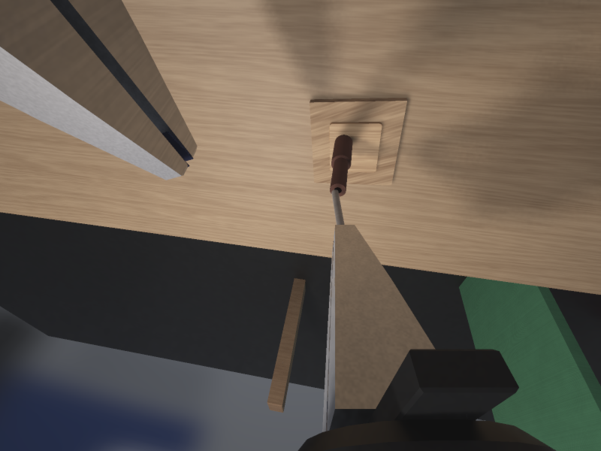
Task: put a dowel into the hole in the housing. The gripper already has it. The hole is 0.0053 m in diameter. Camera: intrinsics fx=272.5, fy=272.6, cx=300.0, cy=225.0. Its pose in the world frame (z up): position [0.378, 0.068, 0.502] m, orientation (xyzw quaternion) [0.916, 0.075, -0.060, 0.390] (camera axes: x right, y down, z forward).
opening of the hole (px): (337, 190)
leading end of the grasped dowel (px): (335, 192)
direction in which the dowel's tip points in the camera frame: [0.00, -0.66, 0.75]
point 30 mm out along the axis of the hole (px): (334, 220)
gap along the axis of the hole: 3 mm
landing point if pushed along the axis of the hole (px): (335, 190)
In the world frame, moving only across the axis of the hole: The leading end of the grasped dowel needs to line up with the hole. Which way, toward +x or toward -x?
+x
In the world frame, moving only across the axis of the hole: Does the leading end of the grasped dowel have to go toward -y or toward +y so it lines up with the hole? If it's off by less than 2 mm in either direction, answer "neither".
neither
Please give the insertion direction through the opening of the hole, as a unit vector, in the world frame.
[0.00, 0.00, -1.00]
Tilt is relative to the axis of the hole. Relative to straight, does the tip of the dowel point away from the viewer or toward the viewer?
away
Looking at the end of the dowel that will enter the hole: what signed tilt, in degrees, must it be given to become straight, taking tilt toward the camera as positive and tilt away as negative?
5°
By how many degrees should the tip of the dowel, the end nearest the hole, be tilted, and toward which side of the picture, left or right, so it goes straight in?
10° to the right
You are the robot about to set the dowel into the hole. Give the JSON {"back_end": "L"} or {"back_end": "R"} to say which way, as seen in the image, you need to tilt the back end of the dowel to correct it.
{"back_end": "L"}
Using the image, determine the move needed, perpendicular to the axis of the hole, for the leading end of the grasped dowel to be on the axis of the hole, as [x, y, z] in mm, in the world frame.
[1.7, 0.2, 0.0]
